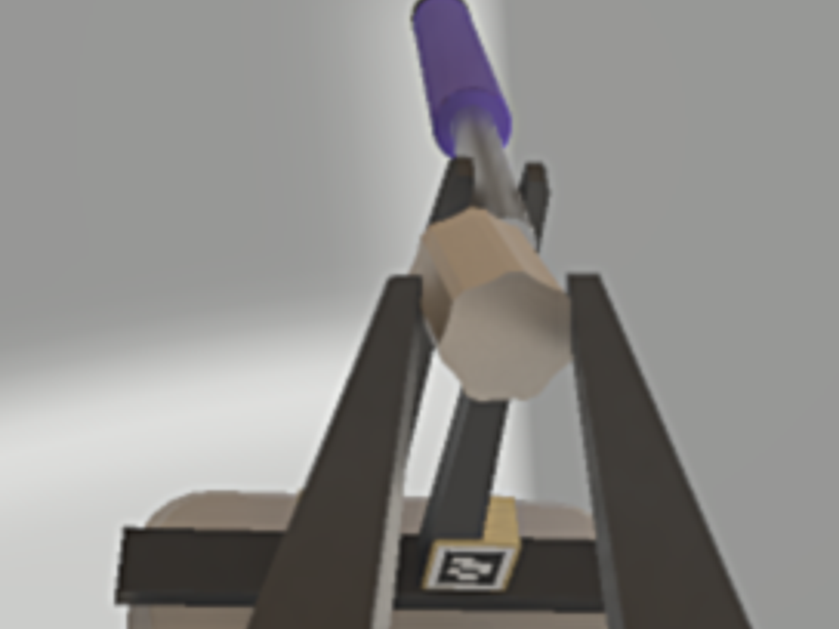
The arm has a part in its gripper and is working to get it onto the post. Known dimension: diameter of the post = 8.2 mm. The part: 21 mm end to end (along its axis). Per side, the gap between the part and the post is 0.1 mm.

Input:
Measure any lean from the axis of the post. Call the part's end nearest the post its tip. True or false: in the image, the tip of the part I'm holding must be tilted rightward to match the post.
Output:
True
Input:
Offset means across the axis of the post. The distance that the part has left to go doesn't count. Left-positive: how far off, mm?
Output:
5 mm
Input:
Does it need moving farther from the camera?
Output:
Yes.
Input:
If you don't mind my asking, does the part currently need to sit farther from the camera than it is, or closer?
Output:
farther
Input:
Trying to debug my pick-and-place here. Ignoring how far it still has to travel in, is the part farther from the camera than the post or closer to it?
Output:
Closer
